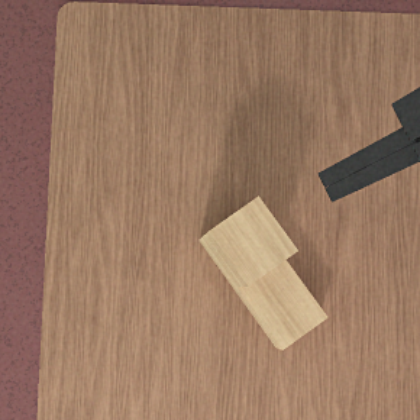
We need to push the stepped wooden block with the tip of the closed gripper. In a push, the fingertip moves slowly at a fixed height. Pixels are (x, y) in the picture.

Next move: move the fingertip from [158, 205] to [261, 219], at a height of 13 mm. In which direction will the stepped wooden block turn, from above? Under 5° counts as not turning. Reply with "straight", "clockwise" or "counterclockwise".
clockwise
